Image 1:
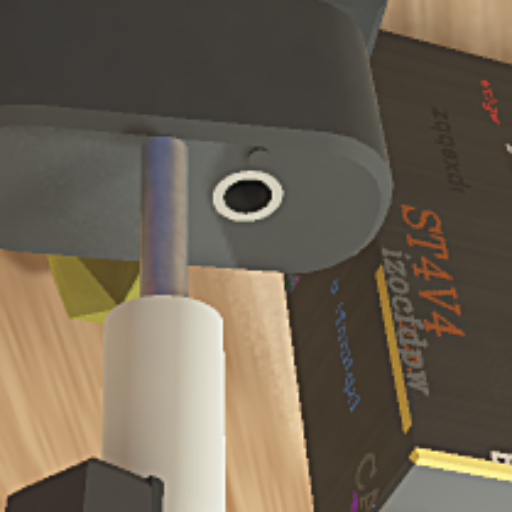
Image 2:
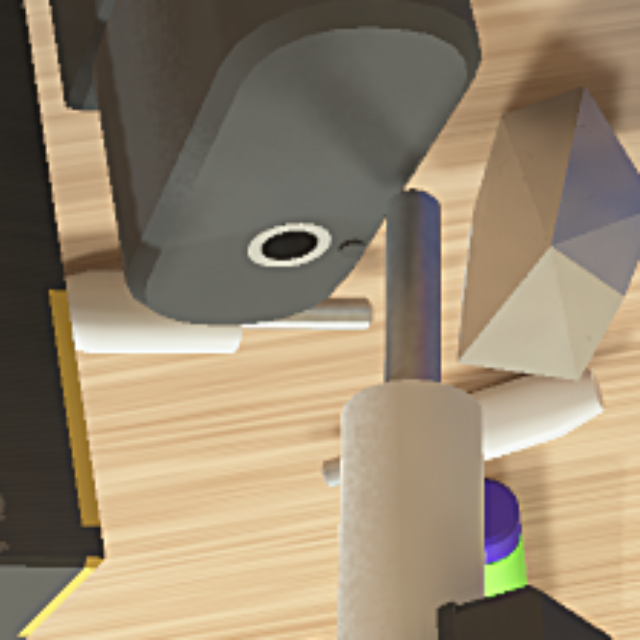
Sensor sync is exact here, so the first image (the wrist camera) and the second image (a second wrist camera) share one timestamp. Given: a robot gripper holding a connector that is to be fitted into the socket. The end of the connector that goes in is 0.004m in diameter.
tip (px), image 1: (164, 144)
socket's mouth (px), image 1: (247, 196)
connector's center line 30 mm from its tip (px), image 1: (163, 458)
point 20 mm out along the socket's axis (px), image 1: (267, 364)
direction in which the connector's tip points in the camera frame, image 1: [-0.01, -0.88, 0.47]
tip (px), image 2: (413, 200)
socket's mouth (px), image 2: (289, 245)
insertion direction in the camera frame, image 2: [-0.20, -0.91, 0.37]
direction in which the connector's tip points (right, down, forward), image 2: [-0.01, -0.88, 0.47]
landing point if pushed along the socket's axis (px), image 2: (409, 184)
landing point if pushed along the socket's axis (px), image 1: (163, 133)
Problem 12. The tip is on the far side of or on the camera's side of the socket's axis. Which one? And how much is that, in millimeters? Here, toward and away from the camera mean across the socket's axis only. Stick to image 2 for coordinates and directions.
camera's side, 5.3 mm
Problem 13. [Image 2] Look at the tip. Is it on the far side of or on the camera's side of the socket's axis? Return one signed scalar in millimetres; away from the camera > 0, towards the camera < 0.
-5.3
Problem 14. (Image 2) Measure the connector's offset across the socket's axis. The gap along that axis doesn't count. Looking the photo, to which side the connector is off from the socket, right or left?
Right
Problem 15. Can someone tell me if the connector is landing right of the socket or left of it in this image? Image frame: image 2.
It's landing right of it.
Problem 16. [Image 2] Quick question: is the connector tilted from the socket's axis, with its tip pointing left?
no
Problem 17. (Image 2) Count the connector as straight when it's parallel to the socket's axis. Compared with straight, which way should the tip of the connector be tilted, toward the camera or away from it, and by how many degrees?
Toward the camera, 6°
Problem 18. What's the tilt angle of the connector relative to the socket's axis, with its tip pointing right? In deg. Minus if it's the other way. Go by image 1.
4
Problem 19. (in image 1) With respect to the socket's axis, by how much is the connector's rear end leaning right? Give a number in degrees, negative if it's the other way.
-4
